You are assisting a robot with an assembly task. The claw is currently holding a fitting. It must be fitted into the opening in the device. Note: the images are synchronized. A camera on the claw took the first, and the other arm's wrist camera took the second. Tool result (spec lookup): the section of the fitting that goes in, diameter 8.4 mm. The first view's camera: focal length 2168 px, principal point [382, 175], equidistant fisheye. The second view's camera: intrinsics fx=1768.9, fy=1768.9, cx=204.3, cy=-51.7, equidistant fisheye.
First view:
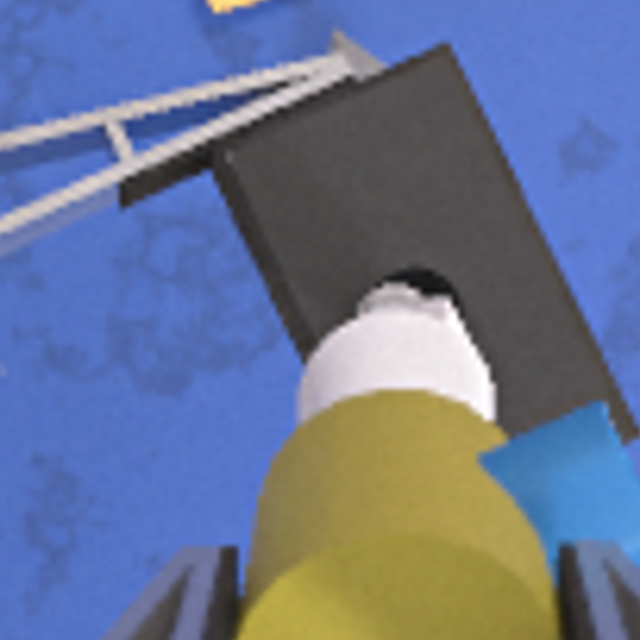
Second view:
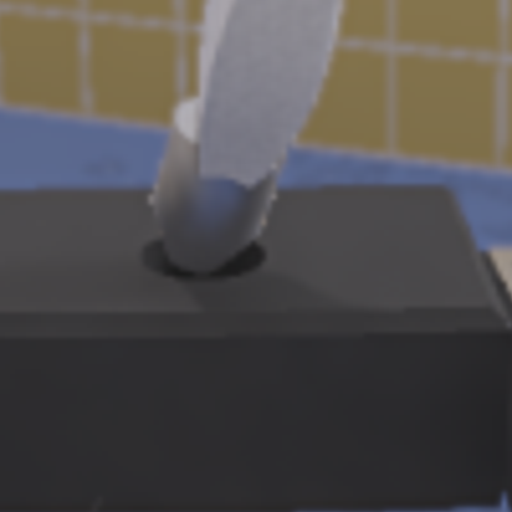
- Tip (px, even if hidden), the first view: [394, 316]
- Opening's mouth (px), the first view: [416, 314]
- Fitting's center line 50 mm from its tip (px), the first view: [396, 467]
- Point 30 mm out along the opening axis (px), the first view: [447, 286]
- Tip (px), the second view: [193, 255]
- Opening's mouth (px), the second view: [202, 254]
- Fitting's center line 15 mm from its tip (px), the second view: [246, 84]
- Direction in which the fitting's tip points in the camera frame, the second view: [-0.25, 0.88, 0.41]
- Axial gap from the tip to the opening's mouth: 1 mm
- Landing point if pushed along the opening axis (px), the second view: [193, 266]
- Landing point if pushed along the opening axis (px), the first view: [393, 317]
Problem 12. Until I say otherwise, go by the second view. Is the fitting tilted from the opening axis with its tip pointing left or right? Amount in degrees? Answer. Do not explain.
Left, 15°
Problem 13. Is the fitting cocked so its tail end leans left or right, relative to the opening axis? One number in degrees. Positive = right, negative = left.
15
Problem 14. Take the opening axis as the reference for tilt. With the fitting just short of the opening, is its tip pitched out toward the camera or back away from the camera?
Back away from the camera
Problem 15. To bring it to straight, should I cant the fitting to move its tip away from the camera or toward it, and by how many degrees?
Tip toward the camera, 12°
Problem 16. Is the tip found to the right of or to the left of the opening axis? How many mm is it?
Left, 1 mm
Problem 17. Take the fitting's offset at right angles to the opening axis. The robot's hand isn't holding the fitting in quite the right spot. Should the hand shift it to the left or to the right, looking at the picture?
It should shift it to the right.
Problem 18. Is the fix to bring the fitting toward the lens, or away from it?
Away from the lens, 2 mm.
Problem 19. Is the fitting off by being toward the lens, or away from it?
Toward the lens, 2 mm.
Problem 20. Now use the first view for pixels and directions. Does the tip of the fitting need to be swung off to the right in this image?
No.
